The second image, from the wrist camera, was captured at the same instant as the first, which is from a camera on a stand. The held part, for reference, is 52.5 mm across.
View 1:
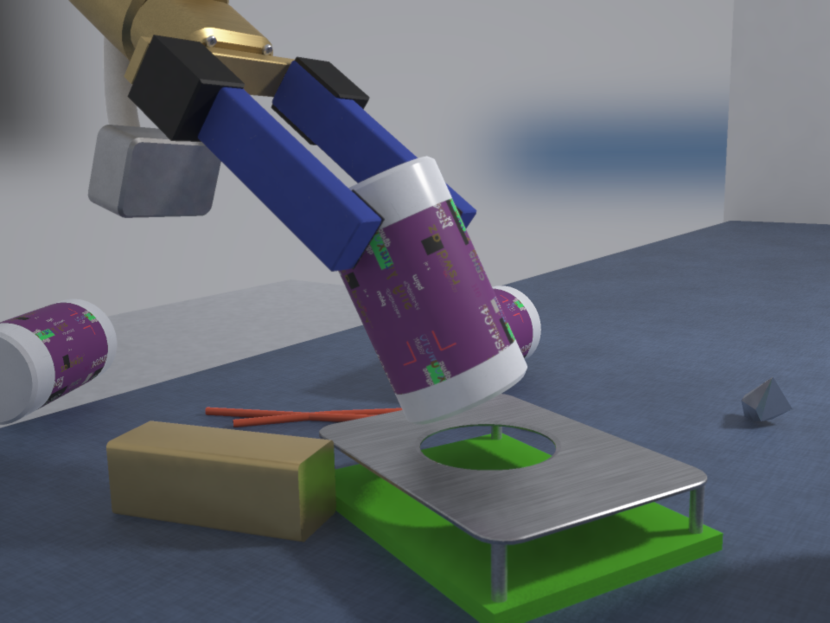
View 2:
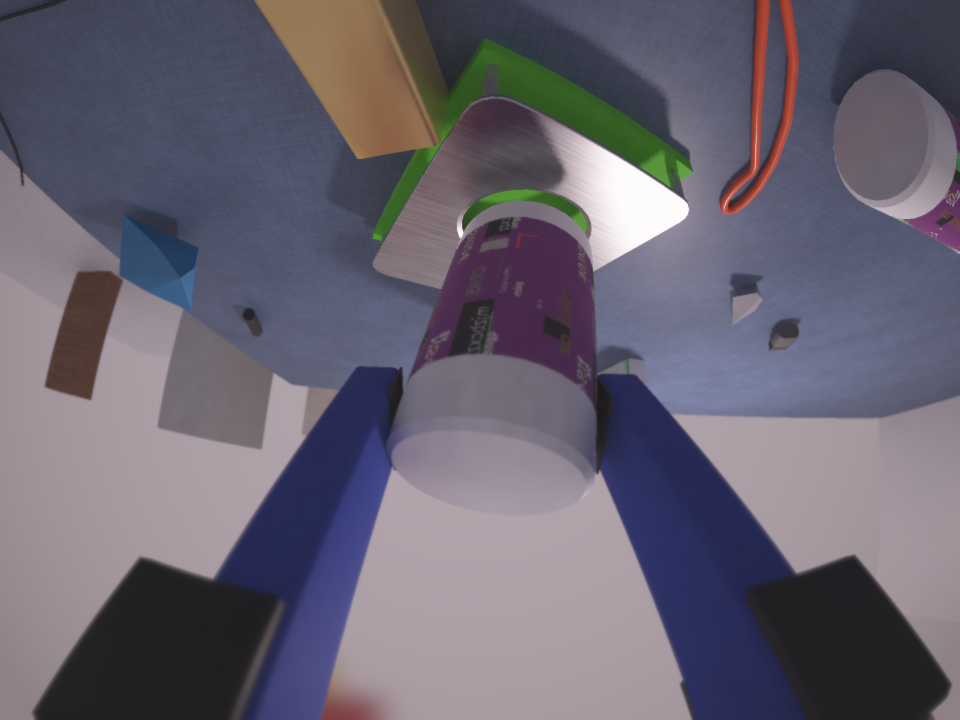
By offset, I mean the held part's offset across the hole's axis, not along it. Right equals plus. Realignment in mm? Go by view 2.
-0.7 mm
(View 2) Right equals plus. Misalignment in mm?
0.7 mm
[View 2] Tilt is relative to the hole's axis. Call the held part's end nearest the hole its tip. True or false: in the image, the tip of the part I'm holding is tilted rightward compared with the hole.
True
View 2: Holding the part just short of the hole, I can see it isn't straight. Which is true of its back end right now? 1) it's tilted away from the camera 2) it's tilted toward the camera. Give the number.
2
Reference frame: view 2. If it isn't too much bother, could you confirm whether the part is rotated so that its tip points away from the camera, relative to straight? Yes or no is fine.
Yes
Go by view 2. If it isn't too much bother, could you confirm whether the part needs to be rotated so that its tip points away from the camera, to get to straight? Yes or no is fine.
No
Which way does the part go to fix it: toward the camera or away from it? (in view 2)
Away from the camera, 8.2 mm.
